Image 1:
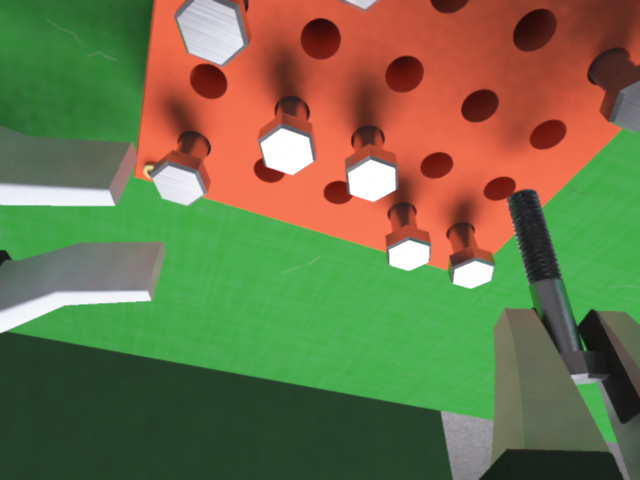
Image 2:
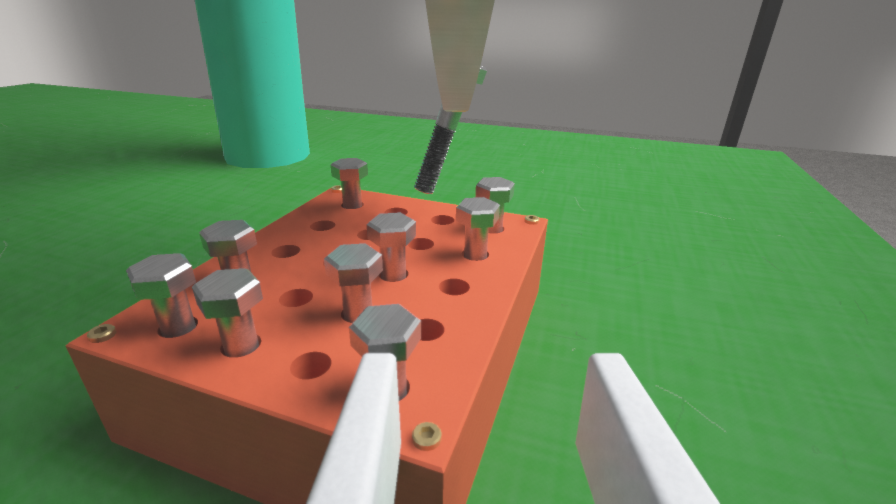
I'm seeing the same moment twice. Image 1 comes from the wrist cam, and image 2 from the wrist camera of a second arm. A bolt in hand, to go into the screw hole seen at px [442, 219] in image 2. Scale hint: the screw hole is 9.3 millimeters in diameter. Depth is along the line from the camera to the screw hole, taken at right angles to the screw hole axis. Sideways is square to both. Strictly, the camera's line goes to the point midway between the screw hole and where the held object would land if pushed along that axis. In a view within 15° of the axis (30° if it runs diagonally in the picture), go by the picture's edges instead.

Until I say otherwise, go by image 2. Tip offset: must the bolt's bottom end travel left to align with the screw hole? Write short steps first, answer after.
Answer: Tip at (423, 189), screw hole at (442, 219)
Gap along the axis ≈ 12.2 mm
Pushed straight in, it lands at (423, 219)
Its miss has a component of 19.0 px left
Scale that way ≈ 2.57 px/mm
Offset = 19.0 / 2.57 = 7.4 mm
Final answer: no
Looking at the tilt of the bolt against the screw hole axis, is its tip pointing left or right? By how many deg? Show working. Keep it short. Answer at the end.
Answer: Tip at (423, 189)
20 mm back along its center line: (441, 139)
If it were straight, that would be at (423, 136)
The difference has a component of 17.9 px right
At about 2.8 px/mm, that's 17.9 / 2.8 = 6.4 mm
Its back end leans asin(6.4 / 20) = 19° that way, so its tip points left
Final answer: 19 degrees left
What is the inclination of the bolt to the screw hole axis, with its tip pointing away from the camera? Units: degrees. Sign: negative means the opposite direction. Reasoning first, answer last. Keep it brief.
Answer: If it were straight, the bolt would be seen about 69° from end-on
It's seen about 73° from end-on
Its back end leans 73 - 69 = 4° away from the camera, so its tip points towards the camera
Final answer: -4
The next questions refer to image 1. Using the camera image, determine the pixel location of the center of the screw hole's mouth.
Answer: (499, 188)
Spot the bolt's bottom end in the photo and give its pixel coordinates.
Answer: (521, 196)
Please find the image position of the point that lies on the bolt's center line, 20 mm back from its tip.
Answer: (540, 265)
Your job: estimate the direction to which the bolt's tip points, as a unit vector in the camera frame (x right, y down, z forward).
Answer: [-0.04, -0.90, 0.43]
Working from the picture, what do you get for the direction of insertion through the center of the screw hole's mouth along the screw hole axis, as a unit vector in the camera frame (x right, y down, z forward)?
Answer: [0.02, -0.71, 0.70]
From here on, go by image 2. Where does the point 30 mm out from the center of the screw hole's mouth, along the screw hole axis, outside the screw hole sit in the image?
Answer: (443, 143)
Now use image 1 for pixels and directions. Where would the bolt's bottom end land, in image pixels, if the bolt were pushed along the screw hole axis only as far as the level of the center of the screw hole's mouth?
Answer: (508, 168)
